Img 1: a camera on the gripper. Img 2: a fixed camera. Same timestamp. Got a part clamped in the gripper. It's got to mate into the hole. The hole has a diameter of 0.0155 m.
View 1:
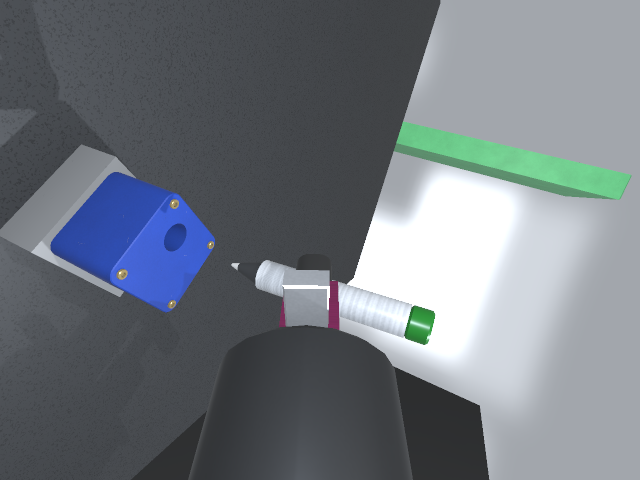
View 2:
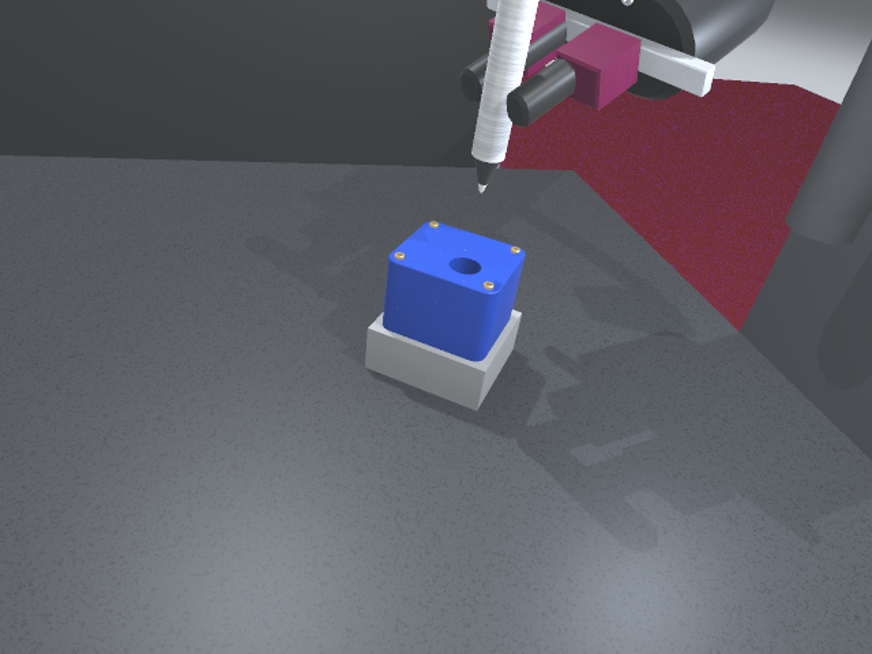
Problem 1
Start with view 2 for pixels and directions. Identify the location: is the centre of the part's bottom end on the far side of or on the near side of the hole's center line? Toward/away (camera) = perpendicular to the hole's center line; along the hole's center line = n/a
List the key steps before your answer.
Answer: View 2: leading end at [480, 191], hole at [465, 265]
View 1: leading end at [232, 264], hole at [175, 237]
Let g be the gap along the axis, d the offset away from view 2's camera, and s the offset to the right in view 2
s ≈ 1.2 mm
In view 2 it looks 33.0 mm out along the axis: 0.87 g + 0.49 d = 33.0
In view 1 it looks 1.4 mm across the axis (down is positive): 1.0 d + 0.05 s = 1.4
Solving: g = 37.2 mm, d = 1.3 mm
So: far side
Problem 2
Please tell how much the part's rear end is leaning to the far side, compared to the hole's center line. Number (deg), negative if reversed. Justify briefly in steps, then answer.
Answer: If it were straight, the part would be seen about 67° from end-on
It's seen about 63° from end-on
Its rear end leans 67 - 63 = 4° to the near side, so its leading end points to the far side
So: -4
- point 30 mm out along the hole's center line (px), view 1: [222, 257]
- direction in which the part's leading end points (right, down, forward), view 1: [-0.92, -0.25, 0.30]
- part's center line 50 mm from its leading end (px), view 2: [503, 76]
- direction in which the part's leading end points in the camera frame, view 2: [-0.13, 0.75, 0.64]
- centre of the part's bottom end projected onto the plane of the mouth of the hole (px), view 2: [468, 264]
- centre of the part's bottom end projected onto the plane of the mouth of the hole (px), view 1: [173, 239]
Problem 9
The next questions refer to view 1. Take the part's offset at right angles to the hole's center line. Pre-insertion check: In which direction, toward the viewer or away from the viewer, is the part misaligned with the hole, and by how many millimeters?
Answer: Toward the viewer, 1.1 mm
